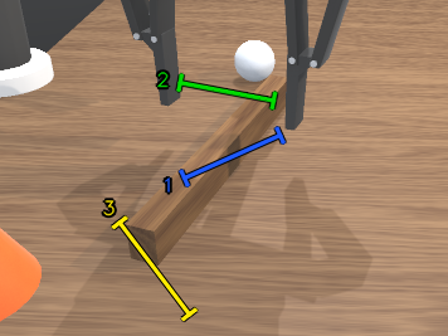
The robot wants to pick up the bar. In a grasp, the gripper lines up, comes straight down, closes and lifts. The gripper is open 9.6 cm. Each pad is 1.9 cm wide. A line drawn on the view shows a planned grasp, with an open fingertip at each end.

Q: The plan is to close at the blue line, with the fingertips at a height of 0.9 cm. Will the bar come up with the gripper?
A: No
